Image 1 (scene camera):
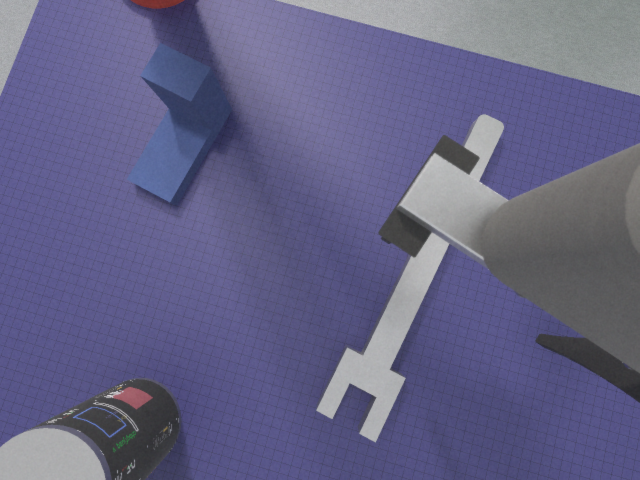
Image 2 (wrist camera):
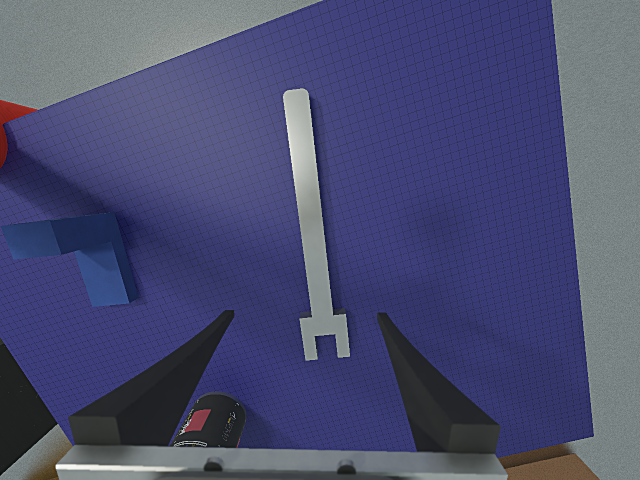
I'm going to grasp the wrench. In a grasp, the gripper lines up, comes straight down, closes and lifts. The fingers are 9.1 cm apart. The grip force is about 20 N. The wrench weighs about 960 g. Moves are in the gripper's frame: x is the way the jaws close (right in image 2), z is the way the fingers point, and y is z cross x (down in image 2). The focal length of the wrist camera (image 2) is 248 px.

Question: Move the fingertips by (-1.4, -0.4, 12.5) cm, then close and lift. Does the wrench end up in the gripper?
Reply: Yes
